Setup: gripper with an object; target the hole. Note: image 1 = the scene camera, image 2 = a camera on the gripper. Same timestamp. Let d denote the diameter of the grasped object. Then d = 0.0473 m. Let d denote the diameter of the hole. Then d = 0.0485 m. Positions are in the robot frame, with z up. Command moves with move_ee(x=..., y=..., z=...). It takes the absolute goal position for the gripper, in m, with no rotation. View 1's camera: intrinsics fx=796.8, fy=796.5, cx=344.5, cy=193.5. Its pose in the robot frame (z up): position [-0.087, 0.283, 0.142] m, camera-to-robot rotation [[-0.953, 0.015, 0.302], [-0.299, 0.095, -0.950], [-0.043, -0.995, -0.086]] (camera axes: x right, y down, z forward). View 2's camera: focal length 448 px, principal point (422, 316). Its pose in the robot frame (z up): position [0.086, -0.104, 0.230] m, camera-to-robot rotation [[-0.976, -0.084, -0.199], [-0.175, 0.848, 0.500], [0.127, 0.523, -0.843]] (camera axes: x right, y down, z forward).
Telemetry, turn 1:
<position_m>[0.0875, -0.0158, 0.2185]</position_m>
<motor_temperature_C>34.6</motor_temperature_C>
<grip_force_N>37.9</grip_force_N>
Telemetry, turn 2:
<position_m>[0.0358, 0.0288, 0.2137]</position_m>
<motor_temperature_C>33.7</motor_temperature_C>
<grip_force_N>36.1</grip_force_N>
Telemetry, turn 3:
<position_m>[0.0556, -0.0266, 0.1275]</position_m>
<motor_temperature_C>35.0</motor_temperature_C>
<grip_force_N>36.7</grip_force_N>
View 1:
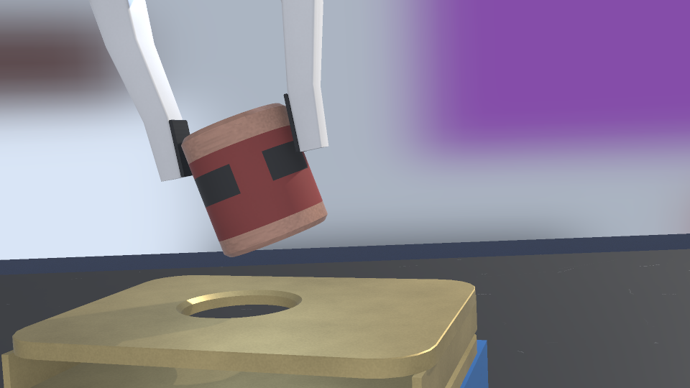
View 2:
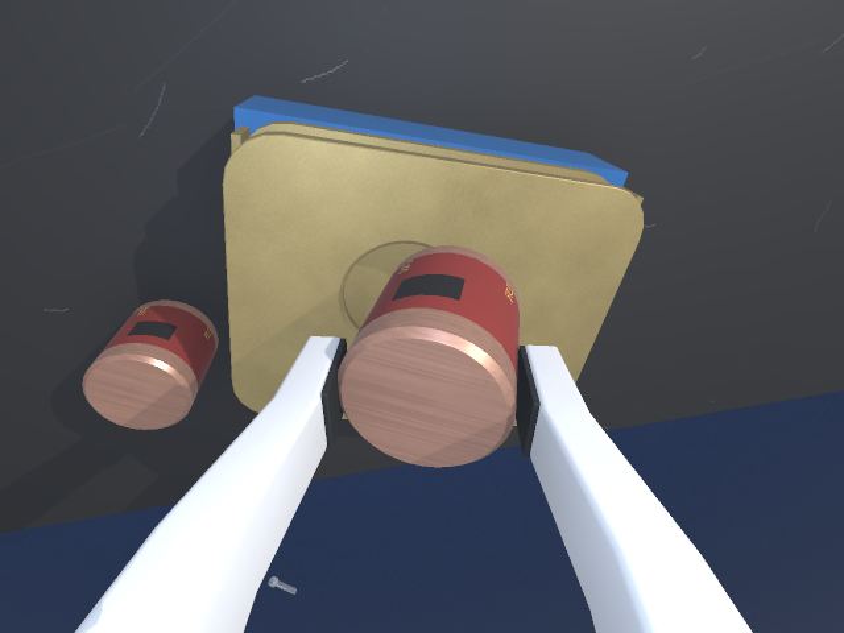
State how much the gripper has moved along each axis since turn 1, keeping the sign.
[-0.0319, -0.0108, -0.0910]
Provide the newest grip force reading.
36.7 N
